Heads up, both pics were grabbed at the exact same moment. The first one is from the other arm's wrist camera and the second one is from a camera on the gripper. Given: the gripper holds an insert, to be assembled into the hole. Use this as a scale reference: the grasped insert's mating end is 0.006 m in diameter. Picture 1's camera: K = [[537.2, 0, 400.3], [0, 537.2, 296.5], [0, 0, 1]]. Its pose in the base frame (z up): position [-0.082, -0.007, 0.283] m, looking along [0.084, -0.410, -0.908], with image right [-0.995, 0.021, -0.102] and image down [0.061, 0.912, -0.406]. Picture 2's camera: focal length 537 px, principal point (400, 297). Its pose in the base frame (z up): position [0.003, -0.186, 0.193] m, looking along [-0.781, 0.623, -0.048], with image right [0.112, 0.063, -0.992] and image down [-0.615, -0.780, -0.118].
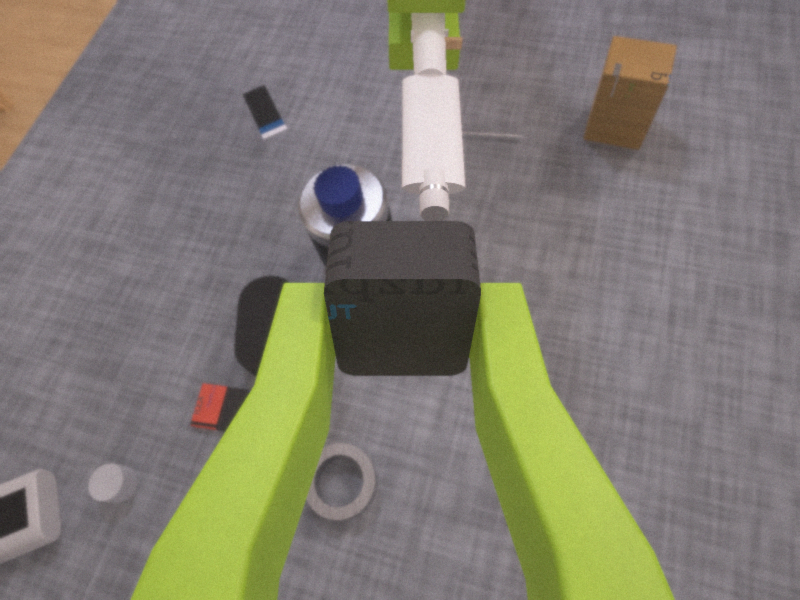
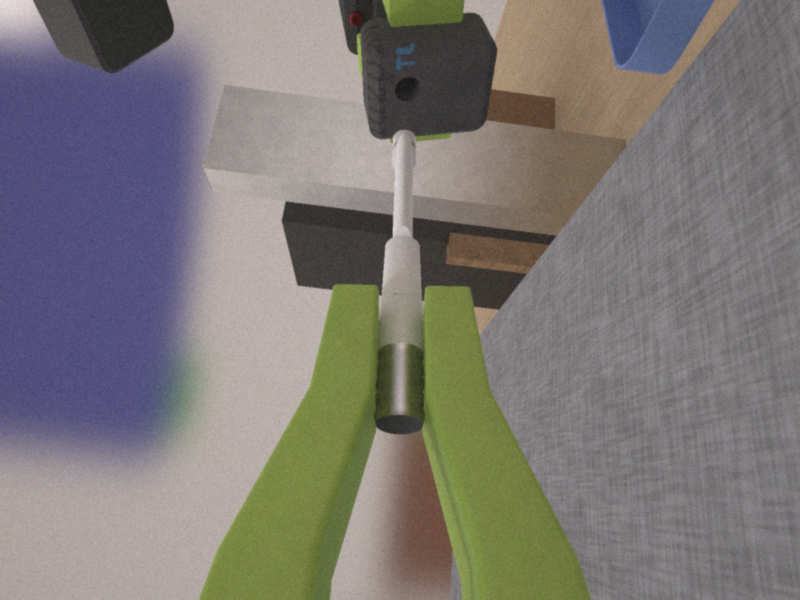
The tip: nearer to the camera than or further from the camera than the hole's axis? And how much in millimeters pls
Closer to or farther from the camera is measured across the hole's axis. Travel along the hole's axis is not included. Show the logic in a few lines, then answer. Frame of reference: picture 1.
Picture 1: tip at (434, 214), hole at (388, 248)
Picture 2: tip at (404, 139), hole at (408, 89)
Let g be the gap along the axis, d the offset away from picture 1's camera, and s the offset to the right in picture 1
s ≈ 9.5 mm
In picture 1 it looks 7.1 mm out along the axis: 0.74 g - 0.67 d + 0.04 s = 7.1
In picture 2 it looks -4.6 mm across the axis (right is positive): 0.95 d - 0.3 s = -4.6
Solving: g = 7.4 mm, d = -1.8 mm
=> Nearer, 1.8 mm

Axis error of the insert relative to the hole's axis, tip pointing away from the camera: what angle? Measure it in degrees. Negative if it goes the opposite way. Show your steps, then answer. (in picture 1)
Tip at (434, 214)
50 mm back along its center line: (429, 47)
If it were straight, that would be at (427, 78)
The difference has a component of 32.6 px nearer to the camera
At about 3.75 px/mm, that's 32.6 / 3.75 = 8.7 mm
Its rear end leans asin(8.7 / 50) = 10° that way, so its tip points further from the camera
=> 10
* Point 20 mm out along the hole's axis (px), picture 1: (389, 181)
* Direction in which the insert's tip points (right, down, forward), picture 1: [0.00, 0.89, -0.45]
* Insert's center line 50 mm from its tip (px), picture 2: (401, 290)
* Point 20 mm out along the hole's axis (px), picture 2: (422, 137)
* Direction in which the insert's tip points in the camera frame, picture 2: [0.02, -0.80, 0.61]
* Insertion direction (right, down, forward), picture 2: [-0.16, -0.79, 0.60]
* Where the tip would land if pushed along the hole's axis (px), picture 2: (399, 122)
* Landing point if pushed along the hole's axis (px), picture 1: (436, 241)

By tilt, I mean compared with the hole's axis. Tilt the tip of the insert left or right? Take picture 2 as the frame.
Left

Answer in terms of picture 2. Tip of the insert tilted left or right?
Right
